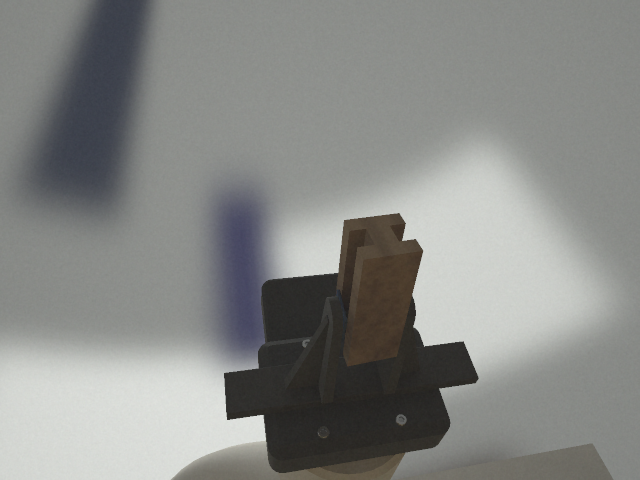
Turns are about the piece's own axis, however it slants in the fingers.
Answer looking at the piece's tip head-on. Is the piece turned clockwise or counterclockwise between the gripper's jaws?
Counterclockwise
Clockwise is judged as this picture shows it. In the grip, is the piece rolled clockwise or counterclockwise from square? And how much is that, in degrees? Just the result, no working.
Counterclockwise, 5 deg
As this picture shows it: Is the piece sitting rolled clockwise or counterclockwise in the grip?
Counterclockwise
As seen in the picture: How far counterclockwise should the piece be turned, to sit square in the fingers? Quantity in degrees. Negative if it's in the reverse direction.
-5
